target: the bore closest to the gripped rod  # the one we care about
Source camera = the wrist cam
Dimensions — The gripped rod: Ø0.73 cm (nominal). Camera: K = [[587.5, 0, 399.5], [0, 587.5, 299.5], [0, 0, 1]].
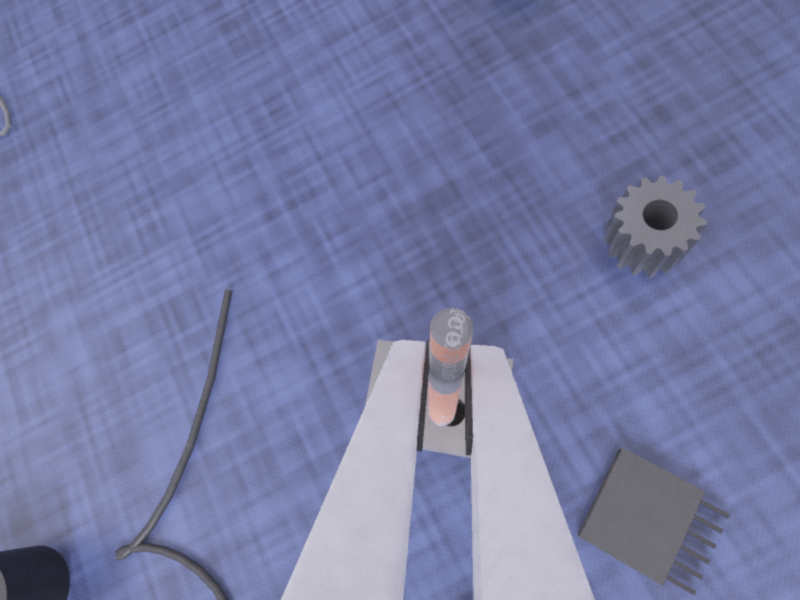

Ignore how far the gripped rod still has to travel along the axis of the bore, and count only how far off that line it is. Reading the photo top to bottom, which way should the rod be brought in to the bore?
Toward the top
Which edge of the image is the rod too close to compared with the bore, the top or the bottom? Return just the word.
bottom
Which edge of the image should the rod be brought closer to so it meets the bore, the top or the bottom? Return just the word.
top
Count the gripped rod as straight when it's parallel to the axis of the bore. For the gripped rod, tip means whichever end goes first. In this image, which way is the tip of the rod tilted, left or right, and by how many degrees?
Left, 7 degrees
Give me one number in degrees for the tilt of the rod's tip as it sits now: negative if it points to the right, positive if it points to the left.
+7°
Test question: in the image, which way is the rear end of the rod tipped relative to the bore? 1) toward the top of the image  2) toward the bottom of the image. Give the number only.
1
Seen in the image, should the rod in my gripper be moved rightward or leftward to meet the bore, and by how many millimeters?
Rightward, 3 mm
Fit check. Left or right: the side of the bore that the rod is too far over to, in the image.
Left
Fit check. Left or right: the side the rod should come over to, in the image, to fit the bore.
Right
